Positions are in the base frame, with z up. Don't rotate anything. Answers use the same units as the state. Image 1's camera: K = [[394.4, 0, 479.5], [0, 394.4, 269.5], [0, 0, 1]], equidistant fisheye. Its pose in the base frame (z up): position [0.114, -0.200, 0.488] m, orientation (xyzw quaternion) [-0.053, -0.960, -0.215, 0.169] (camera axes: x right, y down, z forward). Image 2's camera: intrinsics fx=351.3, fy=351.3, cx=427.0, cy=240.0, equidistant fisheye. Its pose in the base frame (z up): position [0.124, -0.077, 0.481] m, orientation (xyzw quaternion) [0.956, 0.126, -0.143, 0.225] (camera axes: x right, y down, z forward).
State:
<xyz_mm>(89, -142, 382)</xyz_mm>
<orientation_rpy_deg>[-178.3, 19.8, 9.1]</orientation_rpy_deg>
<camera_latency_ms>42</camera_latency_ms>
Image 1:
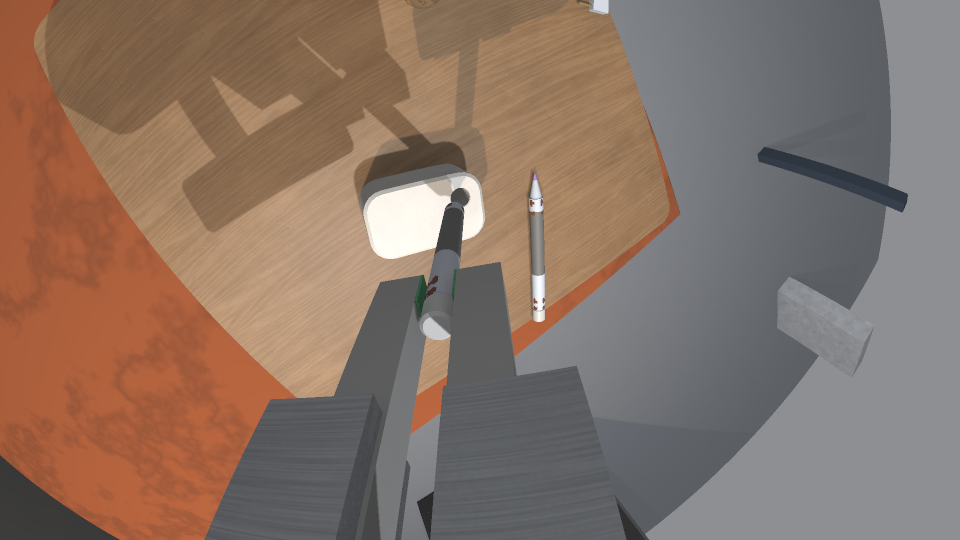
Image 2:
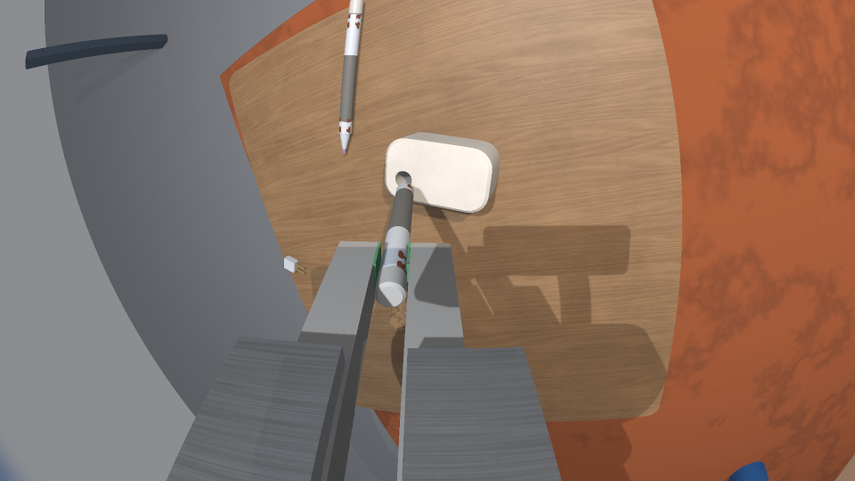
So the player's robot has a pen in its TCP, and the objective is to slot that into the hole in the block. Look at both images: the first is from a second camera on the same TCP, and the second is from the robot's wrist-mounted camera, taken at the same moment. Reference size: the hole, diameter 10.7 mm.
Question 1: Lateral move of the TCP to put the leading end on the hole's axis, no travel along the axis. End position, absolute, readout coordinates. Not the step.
(85, -143, 382)

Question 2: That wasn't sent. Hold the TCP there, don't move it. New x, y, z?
(89, -142, 382)
